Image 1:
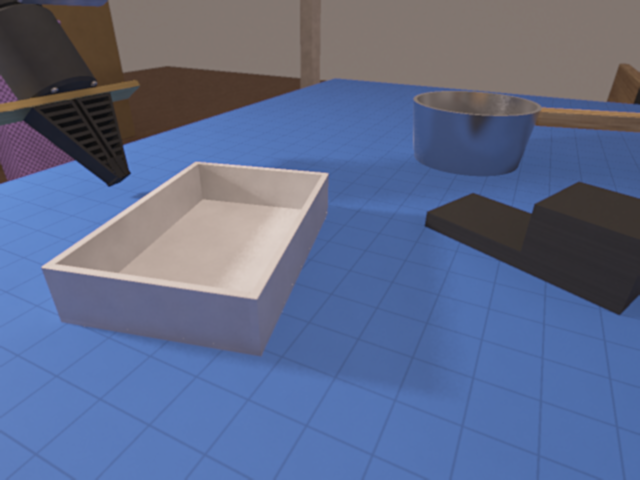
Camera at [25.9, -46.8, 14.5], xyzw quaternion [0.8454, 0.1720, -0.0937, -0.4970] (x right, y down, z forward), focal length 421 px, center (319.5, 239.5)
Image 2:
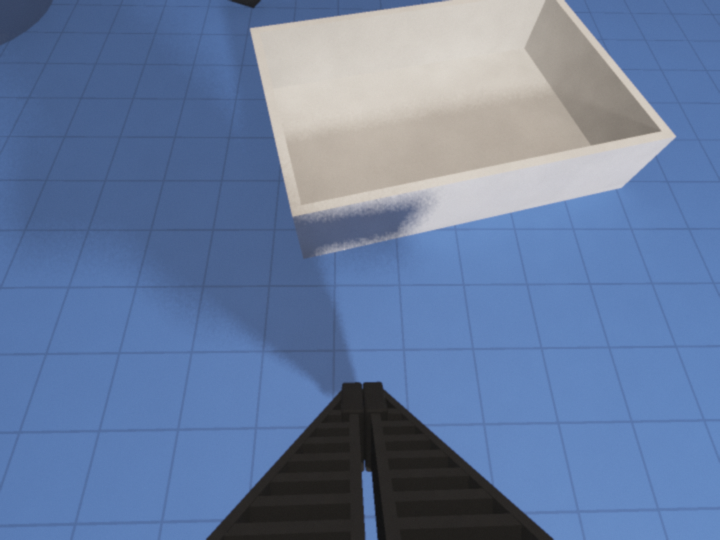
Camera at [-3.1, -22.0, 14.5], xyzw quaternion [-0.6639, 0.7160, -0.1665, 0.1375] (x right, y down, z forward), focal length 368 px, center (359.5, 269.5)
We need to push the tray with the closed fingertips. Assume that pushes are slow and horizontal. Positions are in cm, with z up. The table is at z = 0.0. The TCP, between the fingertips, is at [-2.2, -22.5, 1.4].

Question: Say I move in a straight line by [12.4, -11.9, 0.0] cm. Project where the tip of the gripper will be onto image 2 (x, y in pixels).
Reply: [582, 121]

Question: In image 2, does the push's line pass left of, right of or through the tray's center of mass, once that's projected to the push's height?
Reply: Right of it

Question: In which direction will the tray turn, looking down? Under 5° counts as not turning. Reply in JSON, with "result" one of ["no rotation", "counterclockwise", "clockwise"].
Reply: {"result": "counterclockwise"}

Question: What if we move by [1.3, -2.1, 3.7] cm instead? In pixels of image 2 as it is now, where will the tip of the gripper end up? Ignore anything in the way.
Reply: [441, 339]
